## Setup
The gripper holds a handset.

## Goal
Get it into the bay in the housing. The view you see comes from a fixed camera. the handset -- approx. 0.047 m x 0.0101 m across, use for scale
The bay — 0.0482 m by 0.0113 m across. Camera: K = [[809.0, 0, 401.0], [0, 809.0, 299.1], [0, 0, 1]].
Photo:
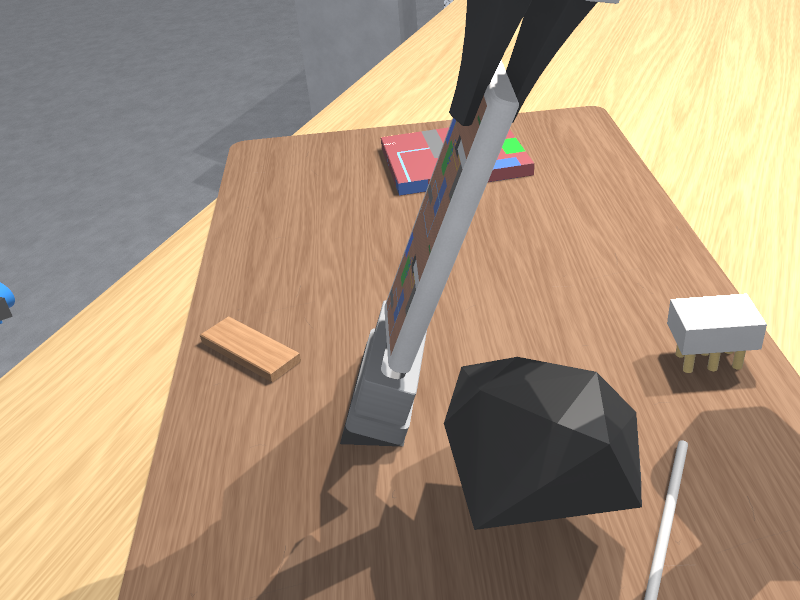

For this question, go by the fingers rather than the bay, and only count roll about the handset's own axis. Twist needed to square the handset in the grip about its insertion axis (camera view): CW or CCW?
CCW
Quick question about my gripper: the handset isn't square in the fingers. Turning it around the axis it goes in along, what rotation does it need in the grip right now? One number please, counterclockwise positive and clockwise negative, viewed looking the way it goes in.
32°
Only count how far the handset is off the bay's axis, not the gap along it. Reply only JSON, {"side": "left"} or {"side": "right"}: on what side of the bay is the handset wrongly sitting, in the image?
{"side": "left"}
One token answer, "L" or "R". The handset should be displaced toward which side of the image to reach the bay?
R
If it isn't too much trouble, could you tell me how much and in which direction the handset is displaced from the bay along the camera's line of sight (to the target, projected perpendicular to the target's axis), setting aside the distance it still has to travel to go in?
6 mm toward the camera
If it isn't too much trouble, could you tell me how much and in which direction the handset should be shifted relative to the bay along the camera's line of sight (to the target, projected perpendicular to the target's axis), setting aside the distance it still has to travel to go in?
6 mm away from the camera
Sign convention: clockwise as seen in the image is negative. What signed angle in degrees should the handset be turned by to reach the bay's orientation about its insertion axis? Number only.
-11
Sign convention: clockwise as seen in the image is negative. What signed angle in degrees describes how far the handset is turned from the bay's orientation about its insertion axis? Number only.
11
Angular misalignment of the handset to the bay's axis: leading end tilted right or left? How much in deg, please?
left, 3 degrees
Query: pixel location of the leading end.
[396, 338]
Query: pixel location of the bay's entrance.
[399, 343]
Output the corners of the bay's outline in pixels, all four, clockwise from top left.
[394, 310], [416, 316], [404, 381], [379, 374]
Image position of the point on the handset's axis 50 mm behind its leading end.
[430, 250]
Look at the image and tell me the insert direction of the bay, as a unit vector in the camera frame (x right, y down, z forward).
[-0.24, 0.77, 0.59]
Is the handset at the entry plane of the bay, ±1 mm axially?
no
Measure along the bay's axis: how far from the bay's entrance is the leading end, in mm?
7 mm
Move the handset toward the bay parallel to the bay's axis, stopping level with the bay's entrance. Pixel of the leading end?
[392, 350]
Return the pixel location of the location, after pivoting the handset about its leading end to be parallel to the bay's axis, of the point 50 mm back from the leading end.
[424, 249]
